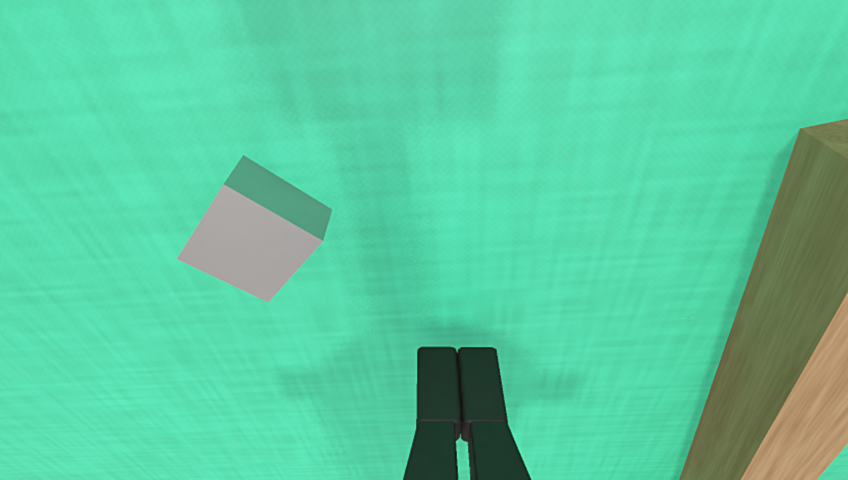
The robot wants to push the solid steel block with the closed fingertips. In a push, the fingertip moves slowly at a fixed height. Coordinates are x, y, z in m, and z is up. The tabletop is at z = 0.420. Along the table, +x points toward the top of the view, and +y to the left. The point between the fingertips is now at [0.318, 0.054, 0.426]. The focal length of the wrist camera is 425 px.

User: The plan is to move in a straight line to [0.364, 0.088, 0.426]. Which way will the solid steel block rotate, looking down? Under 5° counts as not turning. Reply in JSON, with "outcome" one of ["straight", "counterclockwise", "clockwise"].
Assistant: {"outcome": "counterclockwise"}

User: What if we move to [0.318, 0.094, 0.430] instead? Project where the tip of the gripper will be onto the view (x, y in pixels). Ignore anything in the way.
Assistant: [306, 371]

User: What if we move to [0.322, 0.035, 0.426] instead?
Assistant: [531, 348]
